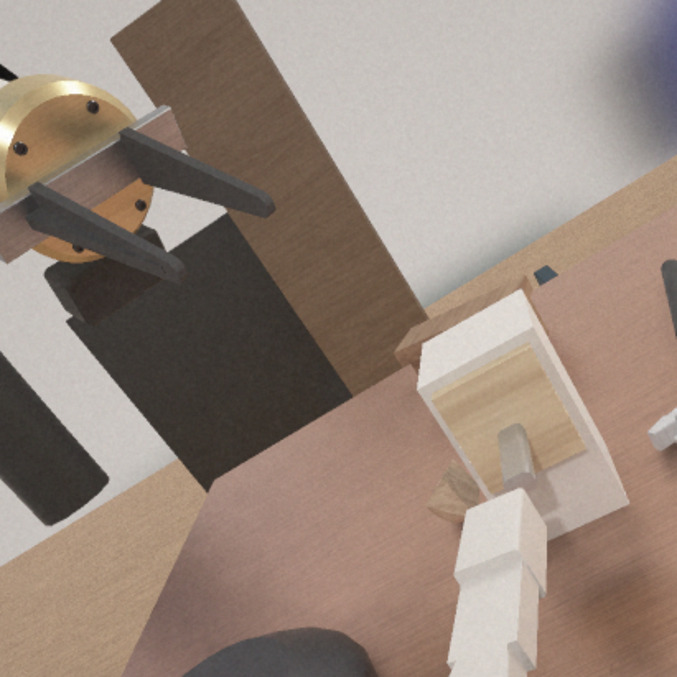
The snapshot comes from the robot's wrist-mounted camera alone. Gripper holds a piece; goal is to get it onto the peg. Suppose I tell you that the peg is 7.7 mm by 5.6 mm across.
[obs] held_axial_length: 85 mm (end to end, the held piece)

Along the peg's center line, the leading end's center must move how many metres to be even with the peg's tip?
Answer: 0.0128 m

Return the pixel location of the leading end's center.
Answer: (506, 519)

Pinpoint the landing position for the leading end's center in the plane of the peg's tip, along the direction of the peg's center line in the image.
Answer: (503, 491)

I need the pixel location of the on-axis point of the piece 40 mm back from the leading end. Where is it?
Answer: (493, 641)

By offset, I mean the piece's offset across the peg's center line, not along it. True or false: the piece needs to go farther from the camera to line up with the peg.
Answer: False

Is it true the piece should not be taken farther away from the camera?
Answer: Yes

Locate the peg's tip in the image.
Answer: (520, 485)

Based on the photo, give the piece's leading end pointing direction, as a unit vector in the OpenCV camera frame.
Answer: [0.16, -0.47, 0.87]

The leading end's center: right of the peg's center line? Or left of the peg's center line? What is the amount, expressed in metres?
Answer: Left, 0.0042 m

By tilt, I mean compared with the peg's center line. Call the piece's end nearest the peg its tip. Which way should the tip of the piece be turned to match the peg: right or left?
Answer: Left

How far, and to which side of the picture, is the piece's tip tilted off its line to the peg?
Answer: 7° to the right

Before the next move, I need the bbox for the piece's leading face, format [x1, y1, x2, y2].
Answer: [464, 486, 548, 551]

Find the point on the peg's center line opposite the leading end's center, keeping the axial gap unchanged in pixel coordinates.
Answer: (524, 512)
